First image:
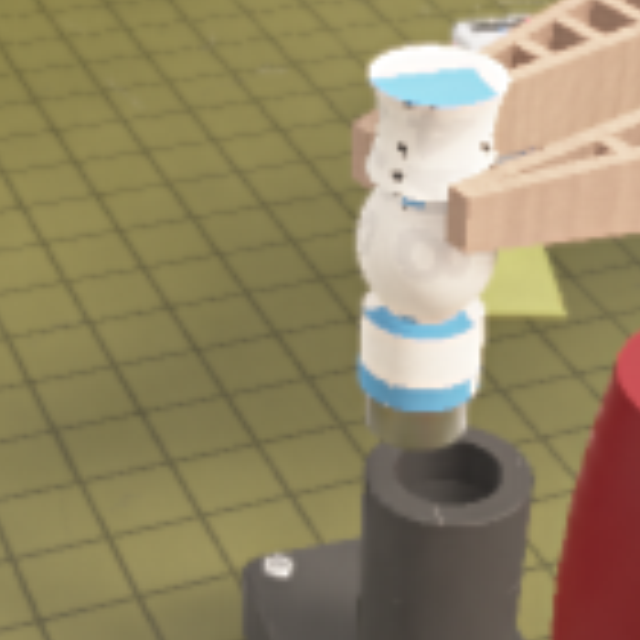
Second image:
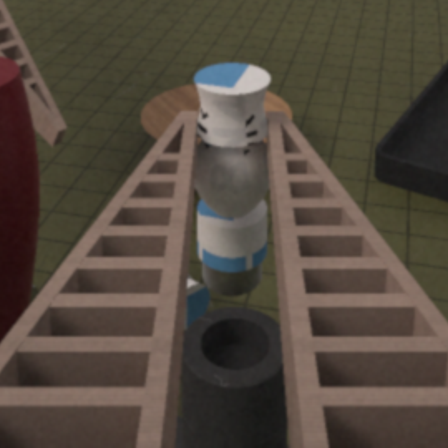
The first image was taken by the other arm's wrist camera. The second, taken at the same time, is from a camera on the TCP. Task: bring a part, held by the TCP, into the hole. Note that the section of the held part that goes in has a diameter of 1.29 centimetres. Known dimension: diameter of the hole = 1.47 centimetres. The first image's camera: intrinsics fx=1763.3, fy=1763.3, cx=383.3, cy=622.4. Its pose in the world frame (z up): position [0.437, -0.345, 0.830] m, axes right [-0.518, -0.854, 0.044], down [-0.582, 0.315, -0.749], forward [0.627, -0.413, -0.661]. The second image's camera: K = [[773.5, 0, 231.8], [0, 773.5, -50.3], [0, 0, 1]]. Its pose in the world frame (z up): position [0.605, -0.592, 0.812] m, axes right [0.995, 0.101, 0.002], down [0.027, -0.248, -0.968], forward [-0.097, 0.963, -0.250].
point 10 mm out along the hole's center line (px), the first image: (454, 409)
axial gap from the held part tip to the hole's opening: 10.9 mm
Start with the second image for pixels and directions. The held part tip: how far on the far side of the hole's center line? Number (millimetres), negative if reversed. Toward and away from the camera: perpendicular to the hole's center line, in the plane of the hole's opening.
6.9
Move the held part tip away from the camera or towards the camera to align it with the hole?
towards
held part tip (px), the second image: (232, 276)
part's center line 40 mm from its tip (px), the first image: (435, 129)
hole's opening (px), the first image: (449, 471)
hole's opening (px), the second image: (235, 342)
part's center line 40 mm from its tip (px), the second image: (232, 106)
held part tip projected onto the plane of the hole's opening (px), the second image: (232, 319)
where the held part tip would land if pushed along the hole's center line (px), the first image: (410, 491)
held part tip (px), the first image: (415, 423)
